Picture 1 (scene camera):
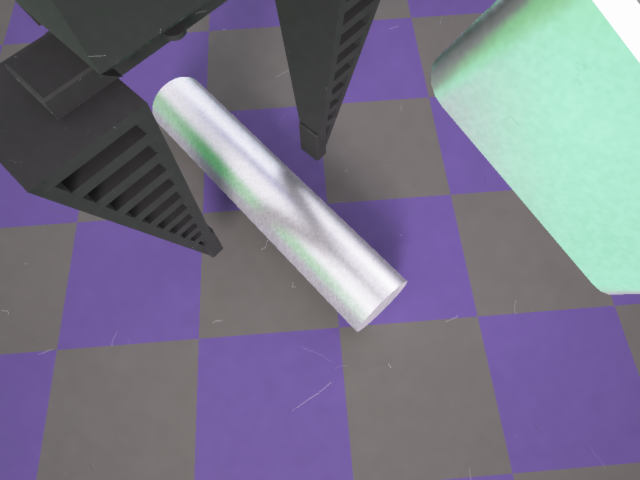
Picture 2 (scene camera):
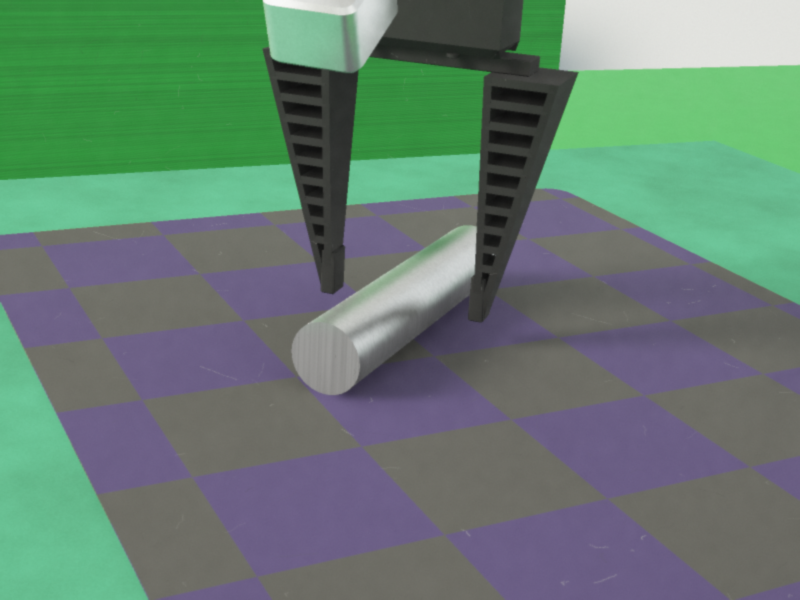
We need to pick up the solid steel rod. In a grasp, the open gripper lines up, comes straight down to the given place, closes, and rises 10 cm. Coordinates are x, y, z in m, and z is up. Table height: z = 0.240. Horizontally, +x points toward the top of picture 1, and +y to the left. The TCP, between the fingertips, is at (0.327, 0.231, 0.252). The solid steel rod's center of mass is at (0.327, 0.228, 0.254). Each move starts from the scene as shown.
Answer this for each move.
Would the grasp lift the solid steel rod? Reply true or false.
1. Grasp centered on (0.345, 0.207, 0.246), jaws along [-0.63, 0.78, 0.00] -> false
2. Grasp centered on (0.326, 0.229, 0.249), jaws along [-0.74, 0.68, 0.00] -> true
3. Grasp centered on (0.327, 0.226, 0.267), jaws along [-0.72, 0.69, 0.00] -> false
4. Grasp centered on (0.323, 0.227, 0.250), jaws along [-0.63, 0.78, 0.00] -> true
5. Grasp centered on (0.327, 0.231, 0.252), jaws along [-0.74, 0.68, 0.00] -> true
